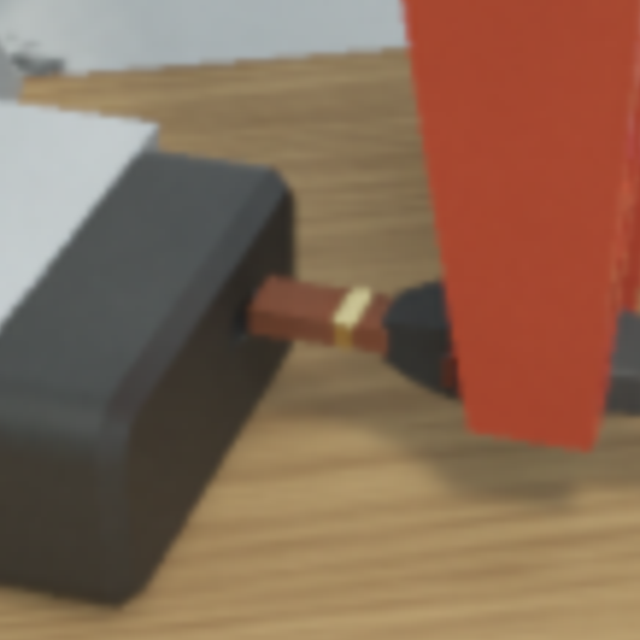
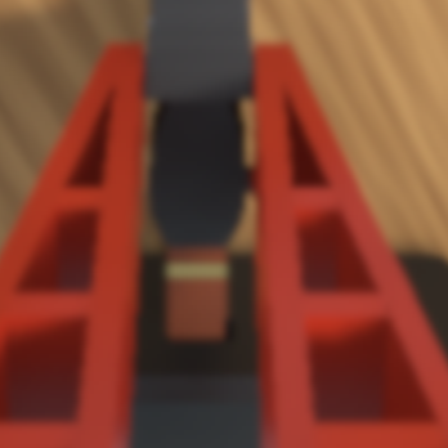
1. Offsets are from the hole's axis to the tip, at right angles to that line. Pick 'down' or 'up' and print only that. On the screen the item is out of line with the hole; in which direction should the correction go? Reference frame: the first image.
down
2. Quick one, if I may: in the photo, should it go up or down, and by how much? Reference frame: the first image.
Down, 1 mm
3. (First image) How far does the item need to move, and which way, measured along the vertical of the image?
1 mm toward the bottom
